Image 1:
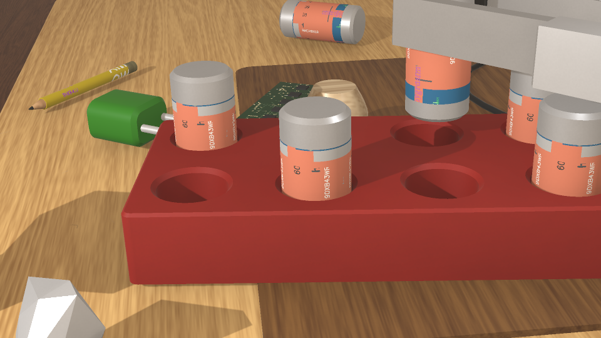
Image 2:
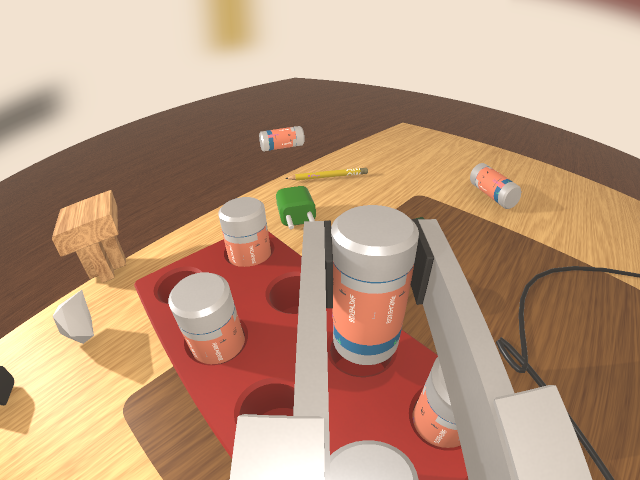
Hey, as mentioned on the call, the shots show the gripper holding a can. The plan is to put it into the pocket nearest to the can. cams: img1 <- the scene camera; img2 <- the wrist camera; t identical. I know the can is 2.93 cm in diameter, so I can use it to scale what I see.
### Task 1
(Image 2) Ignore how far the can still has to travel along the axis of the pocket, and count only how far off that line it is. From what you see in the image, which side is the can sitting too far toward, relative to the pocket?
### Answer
The right
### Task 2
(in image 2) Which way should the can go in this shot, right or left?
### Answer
It should go left.
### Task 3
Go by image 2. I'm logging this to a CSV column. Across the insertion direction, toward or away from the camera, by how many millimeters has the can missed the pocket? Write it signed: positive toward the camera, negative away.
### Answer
4.3
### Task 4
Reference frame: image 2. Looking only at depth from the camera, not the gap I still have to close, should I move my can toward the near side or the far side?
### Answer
Toward the far side.
